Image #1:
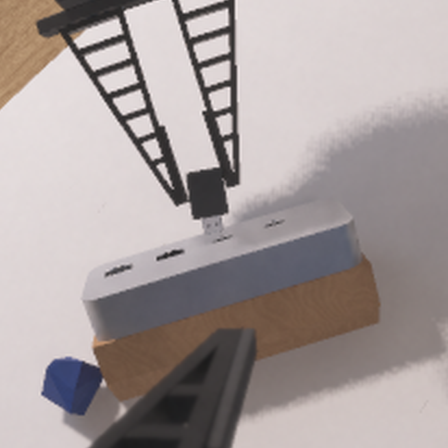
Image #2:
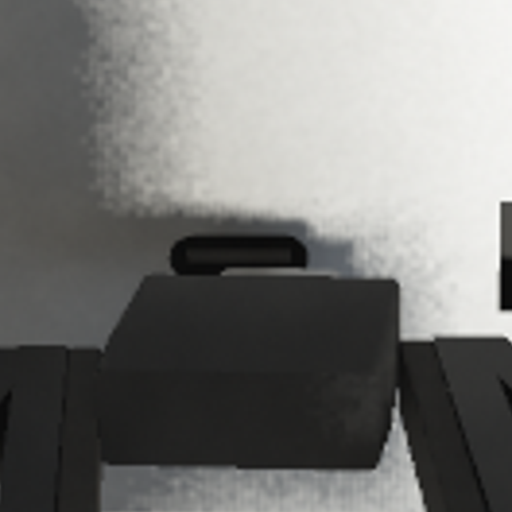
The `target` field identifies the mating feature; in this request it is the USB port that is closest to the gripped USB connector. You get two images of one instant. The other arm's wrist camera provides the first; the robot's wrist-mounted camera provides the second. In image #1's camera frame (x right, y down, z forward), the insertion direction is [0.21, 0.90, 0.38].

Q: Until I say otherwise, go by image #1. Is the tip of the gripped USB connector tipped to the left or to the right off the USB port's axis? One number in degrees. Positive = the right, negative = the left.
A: -6.1

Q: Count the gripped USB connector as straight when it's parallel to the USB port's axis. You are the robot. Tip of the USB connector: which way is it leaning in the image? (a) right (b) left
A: b

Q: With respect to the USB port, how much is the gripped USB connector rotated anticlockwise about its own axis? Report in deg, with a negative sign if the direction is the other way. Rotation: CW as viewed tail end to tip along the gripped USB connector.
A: 0.6

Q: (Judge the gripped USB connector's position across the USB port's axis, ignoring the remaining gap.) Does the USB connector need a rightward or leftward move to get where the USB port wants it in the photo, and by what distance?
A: Rightward, 3 mm

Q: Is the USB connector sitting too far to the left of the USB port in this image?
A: Yes

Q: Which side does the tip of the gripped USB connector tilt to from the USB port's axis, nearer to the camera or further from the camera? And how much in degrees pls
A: nearer, 0.9°

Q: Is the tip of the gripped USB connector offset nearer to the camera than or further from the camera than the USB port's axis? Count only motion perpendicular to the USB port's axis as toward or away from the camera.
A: further

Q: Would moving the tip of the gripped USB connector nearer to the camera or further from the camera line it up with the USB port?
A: nearer
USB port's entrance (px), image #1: (222, 239)
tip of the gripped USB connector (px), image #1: (213, 232)
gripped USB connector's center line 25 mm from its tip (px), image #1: (203, 173)
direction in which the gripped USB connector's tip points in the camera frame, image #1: [0.11, 0.93, 0.34]
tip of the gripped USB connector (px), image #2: (281, 286)
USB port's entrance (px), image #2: (238, 258)
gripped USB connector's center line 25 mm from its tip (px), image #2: (238, 414)
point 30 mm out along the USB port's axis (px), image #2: (238, 396)
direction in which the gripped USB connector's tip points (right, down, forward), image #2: [0.14, -0.24, 0.96]
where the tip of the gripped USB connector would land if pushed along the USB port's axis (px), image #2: (280, 272)
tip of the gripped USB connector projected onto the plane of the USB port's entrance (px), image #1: (216, 240)

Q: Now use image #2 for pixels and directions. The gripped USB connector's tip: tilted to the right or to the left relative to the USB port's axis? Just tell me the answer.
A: right

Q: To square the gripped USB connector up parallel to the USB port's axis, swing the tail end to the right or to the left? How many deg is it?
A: right, 6.1°
